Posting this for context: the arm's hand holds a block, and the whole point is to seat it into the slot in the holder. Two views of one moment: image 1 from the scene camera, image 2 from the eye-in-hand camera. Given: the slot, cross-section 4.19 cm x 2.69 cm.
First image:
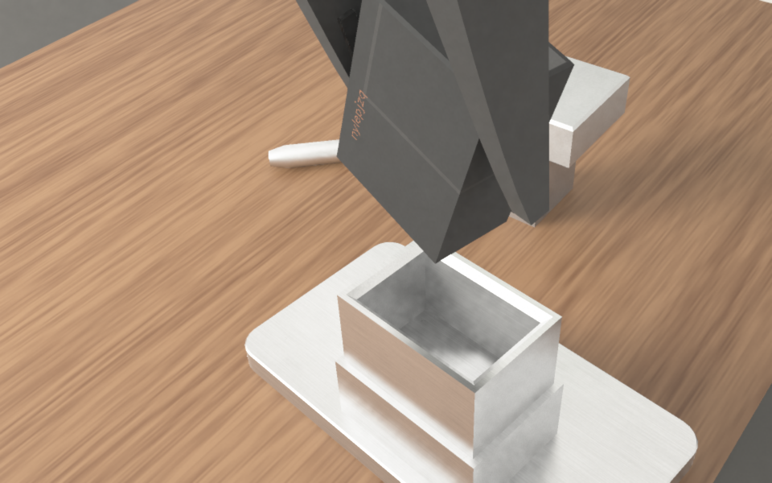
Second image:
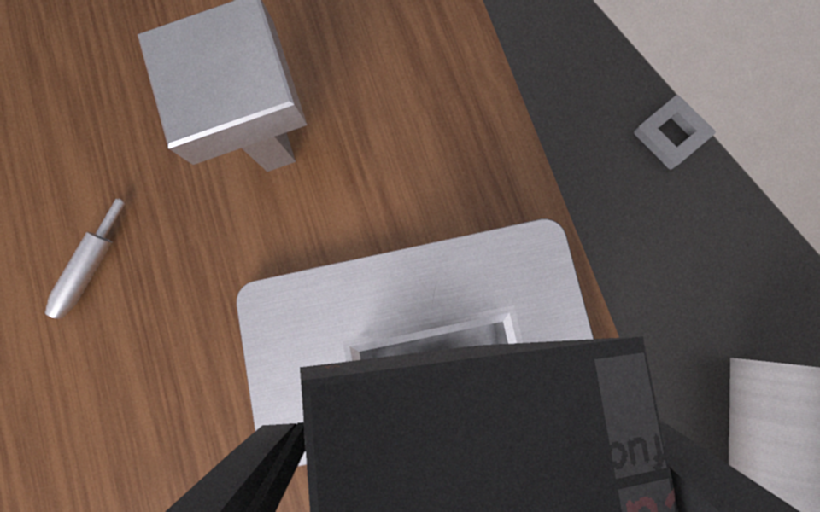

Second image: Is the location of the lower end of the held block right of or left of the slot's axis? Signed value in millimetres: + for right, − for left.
-8.9
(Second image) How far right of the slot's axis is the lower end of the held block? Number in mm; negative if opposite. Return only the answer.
-8.9
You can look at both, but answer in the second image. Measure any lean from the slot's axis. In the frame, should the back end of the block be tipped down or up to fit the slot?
down
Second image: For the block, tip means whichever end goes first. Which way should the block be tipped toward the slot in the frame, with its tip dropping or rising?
rising
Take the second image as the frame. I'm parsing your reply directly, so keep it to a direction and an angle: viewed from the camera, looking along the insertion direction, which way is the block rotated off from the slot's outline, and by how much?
clockwise 5°
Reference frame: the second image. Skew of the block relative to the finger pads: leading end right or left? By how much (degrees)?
16° left
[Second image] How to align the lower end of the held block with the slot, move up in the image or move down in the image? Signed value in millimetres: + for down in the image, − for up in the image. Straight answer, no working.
-1.7
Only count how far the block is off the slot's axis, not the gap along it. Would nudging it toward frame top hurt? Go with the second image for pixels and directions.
No
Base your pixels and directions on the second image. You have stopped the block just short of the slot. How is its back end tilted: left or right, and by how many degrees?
Right, 16°
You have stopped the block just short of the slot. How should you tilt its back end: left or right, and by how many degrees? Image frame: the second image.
Left, 16°
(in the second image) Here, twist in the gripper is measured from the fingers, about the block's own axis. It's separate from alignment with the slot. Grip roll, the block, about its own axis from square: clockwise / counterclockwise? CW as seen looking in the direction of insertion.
counterclockwise
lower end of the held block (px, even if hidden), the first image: (420, 190)
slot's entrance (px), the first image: (447, 305)
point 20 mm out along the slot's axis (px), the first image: (446, 249)
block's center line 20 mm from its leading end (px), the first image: (436, 135)
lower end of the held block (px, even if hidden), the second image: (399, 413)
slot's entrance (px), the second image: (441, 385)
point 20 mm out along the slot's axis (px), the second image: (441, 395)
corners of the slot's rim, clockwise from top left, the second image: (357, 351), (504, 321), (527, 419), (376, 450)
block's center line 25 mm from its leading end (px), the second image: (432, 432)
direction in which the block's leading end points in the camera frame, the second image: [-0.23, 0.20, 0.95]
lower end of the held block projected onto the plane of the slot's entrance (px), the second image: (408, 391)
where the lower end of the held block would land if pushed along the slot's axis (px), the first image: (422, 289)
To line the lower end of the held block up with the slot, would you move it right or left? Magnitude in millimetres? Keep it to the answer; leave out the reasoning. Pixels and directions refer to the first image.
6.4 mm right
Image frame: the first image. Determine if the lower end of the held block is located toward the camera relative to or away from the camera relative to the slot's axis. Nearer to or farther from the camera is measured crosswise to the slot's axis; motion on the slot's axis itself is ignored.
away
